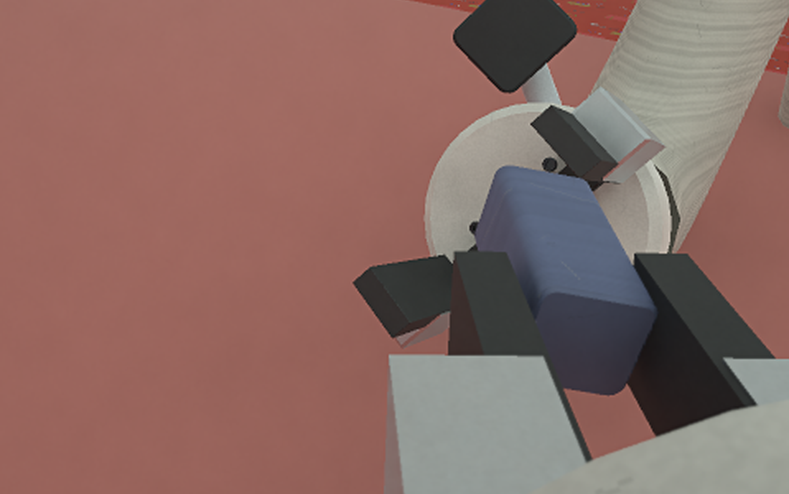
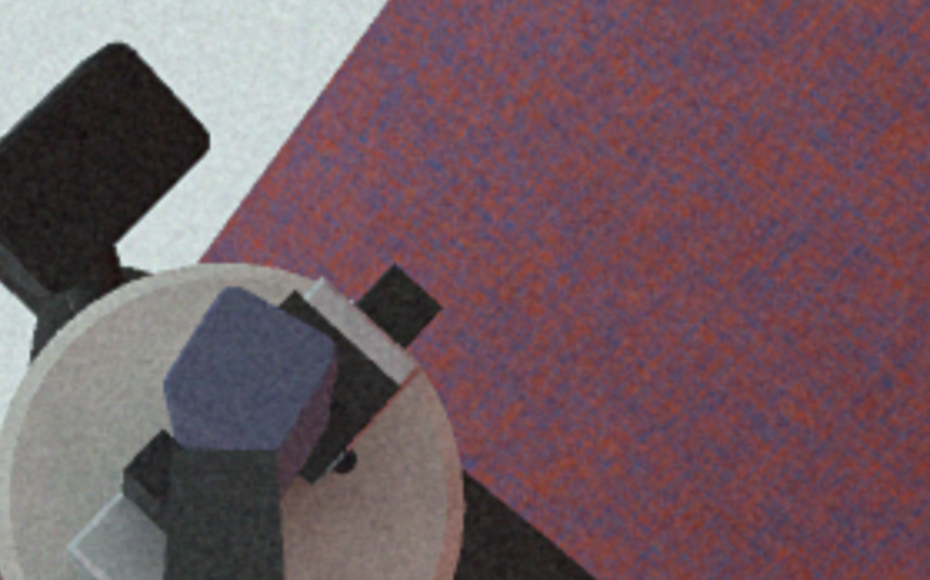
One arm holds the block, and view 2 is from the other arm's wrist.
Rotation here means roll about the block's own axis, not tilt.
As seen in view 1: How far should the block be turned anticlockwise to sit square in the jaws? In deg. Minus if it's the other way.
11
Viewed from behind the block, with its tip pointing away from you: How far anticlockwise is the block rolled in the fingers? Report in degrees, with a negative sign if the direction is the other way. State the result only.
-11
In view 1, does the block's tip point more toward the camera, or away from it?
Away
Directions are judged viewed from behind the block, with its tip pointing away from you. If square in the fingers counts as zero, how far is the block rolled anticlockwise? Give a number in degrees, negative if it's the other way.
-11
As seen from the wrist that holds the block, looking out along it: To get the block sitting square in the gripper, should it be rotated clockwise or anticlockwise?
Anticlockwise
